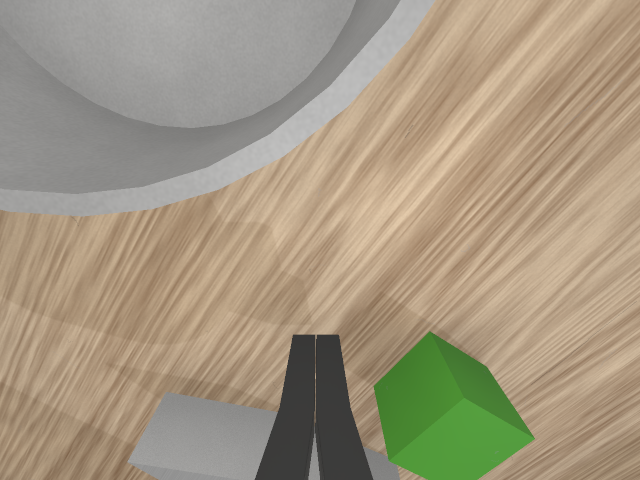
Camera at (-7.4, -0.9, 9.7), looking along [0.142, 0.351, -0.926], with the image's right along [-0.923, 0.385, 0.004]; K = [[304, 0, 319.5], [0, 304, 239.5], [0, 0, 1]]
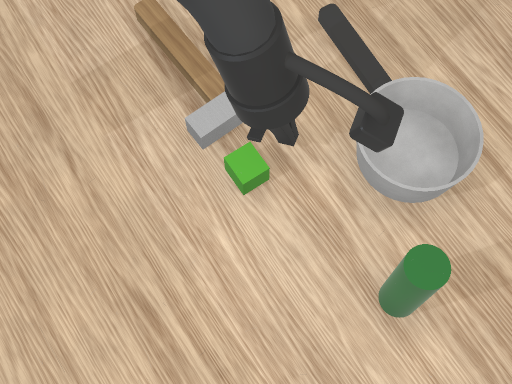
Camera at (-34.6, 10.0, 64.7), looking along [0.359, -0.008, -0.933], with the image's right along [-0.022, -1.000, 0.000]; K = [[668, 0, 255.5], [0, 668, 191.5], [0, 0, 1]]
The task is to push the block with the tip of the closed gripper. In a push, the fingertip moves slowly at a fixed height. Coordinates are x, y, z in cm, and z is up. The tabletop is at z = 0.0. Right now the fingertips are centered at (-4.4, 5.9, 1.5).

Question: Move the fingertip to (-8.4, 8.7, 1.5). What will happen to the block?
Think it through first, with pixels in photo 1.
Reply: The push goes from (315, 349) to (450, 372).
In photo 1, it goes mostly right.
The center of mass is at (443, 408).
The push's line passes above the center of mass.
Pushing right, above the center of mass, turns it clockwise.
Answer: It slides, and turns clockwise by about 35° (seen from above).
